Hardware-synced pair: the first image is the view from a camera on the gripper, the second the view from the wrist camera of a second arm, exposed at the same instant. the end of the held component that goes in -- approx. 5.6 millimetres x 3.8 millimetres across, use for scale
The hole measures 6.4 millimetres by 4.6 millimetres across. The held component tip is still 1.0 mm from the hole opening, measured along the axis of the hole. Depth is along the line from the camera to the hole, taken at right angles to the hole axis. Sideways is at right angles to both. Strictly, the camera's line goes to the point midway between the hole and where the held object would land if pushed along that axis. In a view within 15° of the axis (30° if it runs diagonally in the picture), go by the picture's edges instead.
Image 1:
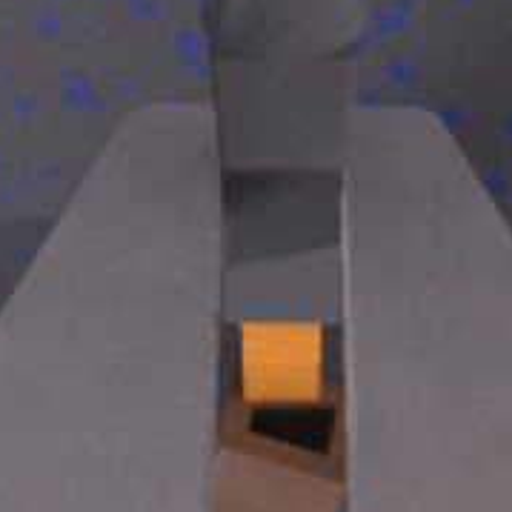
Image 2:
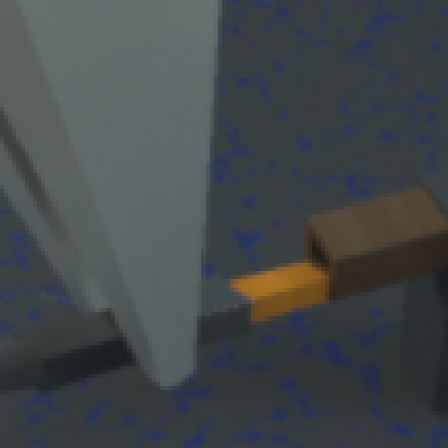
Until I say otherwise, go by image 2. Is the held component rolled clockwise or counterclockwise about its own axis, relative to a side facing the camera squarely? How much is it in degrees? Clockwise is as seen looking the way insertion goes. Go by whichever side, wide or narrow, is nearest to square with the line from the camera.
Can't tell exactly from this view: somewhere between 65.0° clockwise and 15.0° clockwise. I'd look again from closer, or from another side.
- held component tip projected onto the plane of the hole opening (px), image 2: (323, 279)
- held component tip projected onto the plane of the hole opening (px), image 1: (278, 385)

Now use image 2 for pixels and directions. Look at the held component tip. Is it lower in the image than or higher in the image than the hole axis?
lower

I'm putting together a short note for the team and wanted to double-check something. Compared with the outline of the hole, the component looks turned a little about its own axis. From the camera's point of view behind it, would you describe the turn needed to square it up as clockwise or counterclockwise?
Clockwise
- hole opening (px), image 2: (319, 259)
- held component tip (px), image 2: (317, 281)
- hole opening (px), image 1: (293, 418)
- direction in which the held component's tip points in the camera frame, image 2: [0.82, -0.25, 0.52]
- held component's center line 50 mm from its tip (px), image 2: (19, 365)
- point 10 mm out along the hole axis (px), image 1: (324, 345)
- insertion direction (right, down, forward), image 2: [0.93, -0.26, 0.27]
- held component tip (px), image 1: (281, 378)

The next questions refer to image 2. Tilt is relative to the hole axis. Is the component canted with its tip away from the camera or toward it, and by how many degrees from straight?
Tip away from the camera, 15.6°

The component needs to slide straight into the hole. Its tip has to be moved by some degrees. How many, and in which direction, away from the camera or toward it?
15.6 degrees, toward the camera.

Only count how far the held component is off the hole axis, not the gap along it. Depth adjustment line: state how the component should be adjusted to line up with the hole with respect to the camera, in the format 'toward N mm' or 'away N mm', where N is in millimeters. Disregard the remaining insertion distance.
toward 0.7 mm

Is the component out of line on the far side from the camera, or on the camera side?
On the far side from the camera, 0.7 mm.

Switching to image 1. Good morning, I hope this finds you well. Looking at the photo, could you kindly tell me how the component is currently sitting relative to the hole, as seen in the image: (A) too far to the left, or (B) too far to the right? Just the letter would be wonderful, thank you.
A
